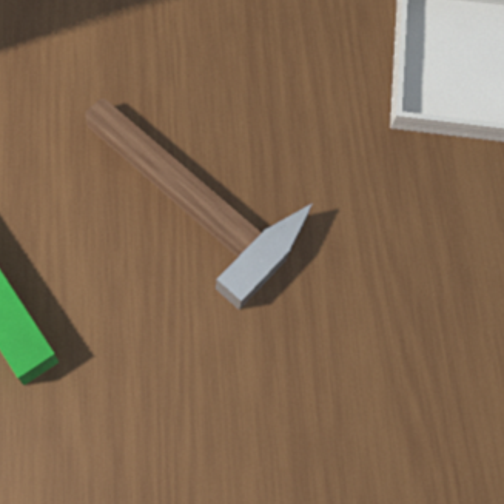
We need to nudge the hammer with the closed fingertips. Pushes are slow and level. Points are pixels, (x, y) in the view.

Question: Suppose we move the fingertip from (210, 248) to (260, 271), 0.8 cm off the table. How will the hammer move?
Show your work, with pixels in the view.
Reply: In the view, it goes mostly right.
The center of mass is at (251, 250).
The push's line passes below the center of mass.
Pushing right, below the center of mass, turns it counterclockwise.
Answer: It slides, and turns counterclockwise by about 20° (seen from above).
